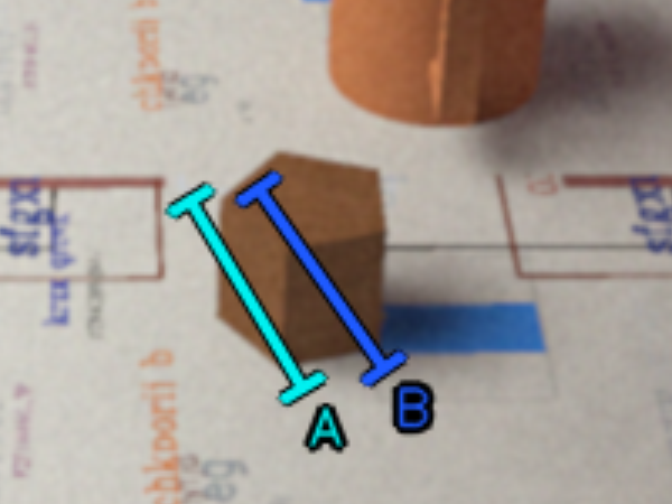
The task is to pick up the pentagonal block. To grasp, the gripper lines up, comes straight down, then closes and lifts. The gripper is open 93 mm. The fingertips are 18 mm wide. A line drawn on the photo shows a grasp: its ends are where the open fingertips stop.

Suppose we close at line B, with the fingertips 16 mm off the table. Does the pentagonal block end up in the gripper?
Yes.
